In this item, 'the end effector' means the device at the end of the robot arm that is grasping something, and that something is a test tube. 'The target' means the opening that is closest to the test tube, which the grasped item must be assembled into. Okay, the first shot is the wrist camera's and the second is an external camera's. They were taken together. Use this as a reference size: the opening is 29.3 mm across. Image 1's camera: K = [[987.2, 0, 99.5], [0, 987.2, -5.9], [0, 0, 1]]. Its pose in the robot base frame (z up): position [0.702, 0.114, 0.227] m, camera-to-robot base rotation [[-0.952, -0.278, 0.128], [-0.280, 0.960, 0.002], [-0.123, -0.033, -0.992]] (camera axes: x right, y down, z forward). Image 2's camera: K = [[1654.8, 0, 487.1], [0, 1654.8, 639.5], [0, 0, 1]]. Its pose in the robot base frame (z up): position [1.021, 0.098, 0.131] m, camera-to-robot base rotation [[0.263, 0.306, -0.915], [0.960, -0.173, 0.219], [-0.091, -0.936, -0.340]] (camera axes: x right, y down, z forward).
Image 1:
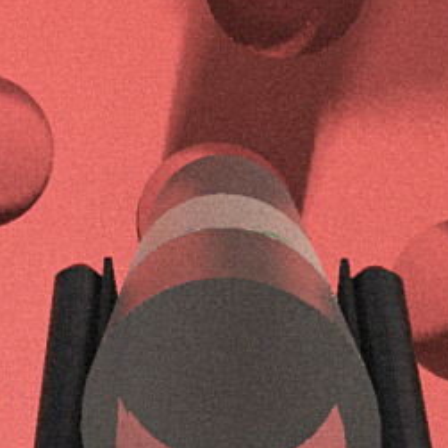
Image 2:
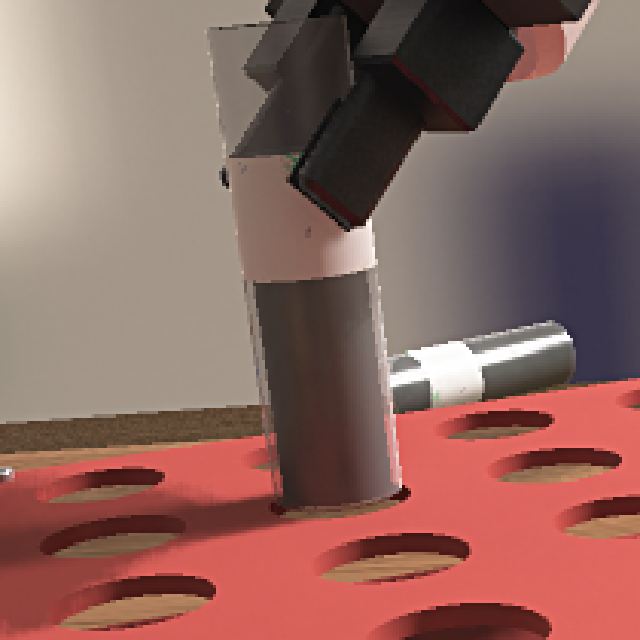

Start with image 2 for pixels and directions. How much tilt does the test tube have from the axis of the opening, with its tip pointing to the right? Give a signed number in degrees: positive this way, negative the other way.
0

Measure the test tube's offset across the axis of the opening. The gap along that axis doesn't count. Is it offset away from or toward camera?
Away

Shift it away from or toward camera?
Toward
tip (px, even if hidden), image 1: [224, 226]
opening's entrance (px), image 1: [216, 223]
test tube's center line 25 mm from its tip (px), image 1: [224, 257]
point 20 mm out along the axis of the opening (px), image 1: [215, 248]
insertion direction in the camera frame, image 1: [0.12, 0.03, 0.99]
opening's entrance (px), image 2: [340, 499]
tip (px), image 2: [339, 496]
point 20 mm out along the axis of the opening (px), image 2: [328, 403]
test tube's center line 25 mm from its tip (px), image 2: [323, 376]
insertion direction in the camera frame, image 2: [0.09, 0.94, 0.34]
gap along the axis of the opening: 0.2 mm
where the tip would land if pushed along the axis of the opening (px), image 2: [339, 497]
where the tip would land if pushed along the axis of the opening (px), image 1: [224, 226]
